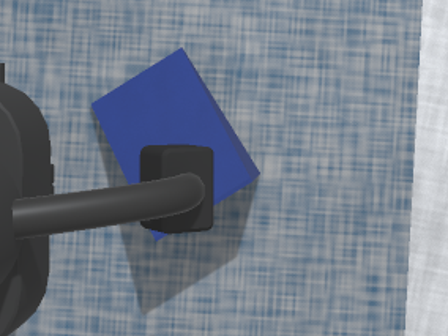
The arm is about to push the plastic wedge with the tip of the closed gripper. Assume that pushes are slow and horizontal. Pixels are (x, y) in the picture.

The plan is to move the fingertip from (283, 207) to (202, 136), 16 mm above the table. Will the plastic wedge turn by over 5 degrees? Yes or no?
Yes
